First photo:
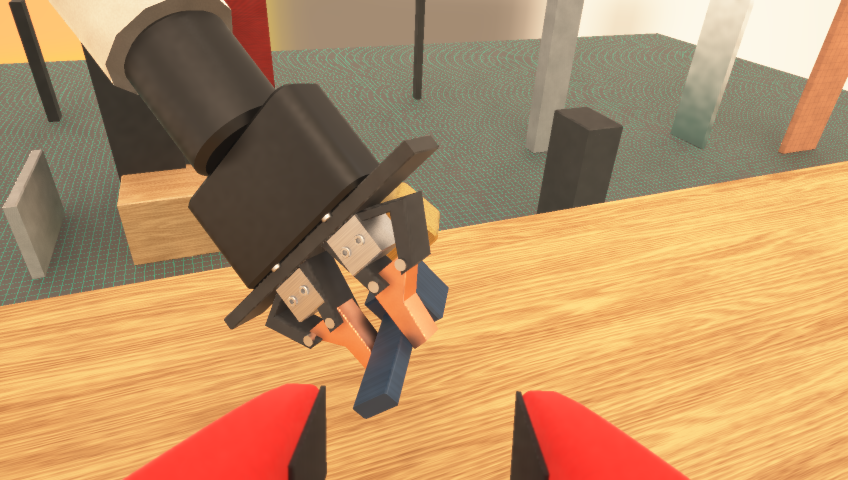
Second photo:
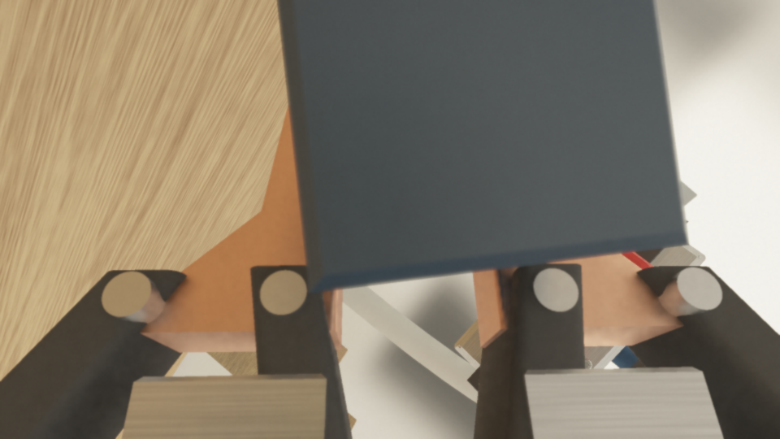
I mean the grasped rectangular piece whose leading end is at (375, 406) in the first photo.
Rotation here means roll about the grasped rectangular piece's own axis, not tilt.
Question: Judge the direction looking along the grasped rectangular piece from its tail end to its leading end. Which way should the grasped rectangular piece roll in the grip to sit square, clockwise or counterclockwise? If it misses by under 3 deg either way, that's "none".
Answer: Clockwise
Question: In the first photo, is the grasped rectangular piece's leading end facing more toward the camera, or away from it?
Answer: Toward
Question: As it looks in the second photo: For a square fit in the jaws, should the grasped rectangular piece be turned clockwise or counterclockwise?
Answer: Clockwise
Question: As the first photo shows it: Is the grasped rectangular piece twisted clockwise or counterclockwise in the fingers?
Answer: Clockwise
